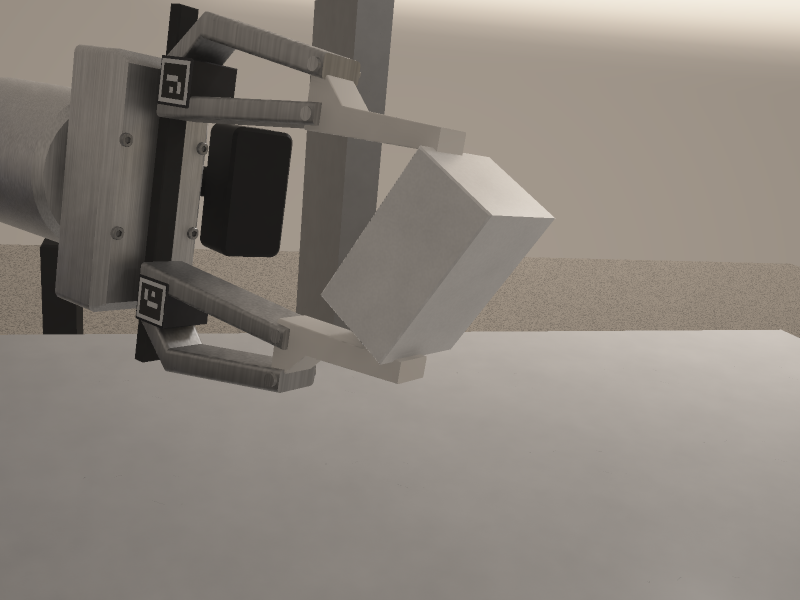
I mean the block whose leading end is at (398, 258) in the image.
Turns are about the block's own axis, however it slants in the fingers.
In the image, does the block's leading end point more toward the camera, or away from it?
Toward

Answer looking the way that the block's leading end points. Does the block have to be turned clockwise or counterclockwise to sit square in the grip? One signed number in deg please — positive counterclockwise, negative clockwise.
-29
